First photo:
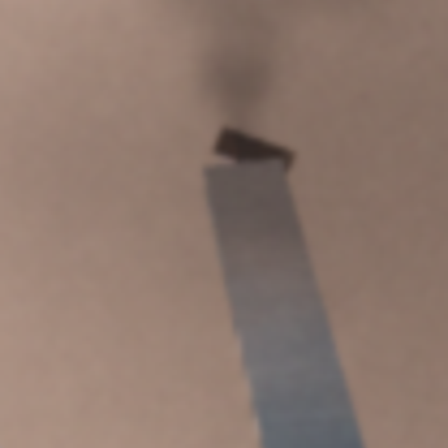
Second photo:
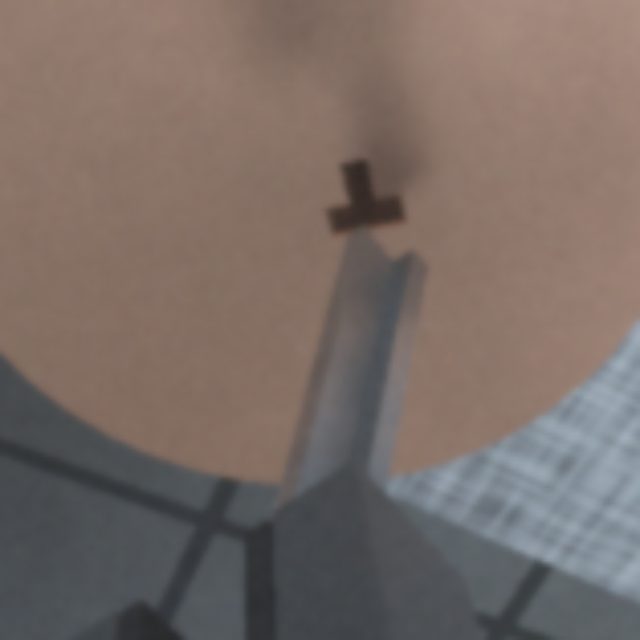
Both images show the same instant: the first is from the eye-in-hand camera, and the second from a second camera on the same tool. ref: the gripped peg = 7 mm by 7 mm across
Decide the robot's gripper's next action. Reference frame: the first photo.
Tilt the gripped peg's tail end 5° left and 2° towards the camera, pivoting on its tip. Roll it 24° clockwise, as seen from its tail end. Shift the gripped peg 2.6 mm away from the camera. Then push it straight in.
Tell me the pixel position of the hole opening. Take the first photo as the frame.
[246, 174]
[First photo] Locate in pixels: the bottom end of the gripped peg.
[243, 197]
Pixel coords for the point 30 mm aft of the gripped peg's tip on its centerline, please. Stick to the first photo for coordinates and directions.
[292, 393]
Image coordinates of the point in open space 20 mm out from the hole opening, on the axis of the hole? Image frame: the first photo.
[253, 282]
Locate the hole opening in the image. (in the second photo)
[361, 195]
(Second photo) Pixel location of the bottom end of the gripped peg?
[377, 257]
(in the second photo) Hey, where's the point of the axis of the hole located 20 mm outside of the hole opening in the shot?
[354, 297]
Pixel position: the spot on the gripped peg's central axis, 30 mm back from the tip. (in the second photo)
[333, 443]
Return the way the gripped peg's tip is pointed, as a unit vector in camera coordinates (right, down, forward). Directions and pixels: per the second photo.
[0.18, -0.59, 0.78]
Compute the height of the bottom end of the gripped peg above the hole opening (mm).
9.4 mm
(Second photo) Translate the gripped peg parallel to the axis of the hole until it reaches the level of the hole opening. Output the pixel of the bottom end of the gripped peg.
[379, 212]
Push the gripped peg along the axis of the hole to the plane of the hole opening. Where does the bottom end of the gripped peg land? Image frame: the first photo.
[240, 149]
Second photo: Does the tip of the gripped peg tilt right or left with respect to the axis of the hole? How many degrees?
right, 5°
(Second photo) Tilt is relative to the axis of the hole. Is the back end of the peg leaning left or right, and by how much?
Left, 5°
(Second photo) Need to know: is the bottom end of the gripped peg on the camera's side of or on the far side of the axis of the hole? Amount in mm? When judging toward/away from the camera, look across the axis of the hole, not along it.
far side, 1.7 mm
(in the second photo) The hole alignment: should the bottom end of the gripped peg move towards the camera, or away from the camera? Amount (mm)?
towards, 1.7 mm
